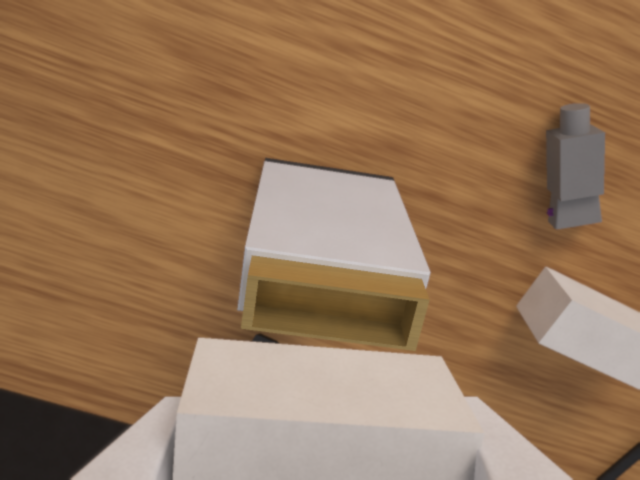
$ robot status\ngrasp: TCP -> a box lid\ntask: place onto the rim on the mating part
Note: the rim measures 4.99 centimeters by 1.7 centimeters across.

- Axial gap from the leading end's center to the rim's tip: 29 mm
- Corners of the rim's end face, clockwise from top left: (247,274), (429,299), (415,351), (240,328)
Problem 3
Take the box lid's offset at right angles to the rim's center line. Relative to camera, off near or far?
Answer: Far
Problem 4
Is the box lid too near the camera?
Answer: No
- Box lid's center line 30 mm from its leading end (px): (326,475)
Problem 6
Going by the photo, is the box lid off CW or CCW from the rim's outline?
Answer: It's off 2.1° CCW.
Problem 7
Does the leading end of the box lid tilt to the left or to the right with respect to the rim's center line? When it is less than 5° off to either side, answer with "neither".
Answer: neither
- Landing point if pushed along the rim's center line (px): (315,326)
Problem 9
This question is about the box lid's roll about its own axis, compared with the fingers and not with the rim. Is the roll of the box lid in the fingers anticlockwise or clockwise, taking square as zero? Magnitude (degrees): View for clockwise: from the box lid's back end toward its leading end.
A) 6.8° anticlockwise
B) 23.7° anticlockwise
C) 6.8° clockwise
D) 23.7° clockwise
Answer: C
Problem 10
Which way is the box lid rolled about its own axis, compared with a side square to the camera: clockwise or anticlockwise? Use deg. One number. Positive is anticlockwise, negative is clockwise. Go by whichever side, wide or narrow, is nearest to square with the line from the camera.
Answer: -12.9
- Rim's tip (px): (334,314)
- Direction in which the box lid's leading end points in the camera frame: [-0.07, -0.28, 0.96]
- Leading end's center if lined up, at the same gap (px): (339,378)
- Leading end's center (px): (316,391)
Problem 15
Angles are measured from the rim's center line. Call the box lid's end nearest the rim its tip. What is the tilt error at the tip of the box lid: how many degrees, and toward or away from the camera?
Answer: 8.0° away from the camera
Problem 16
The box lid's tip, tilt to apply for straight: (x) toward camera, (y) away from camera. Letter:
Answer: x
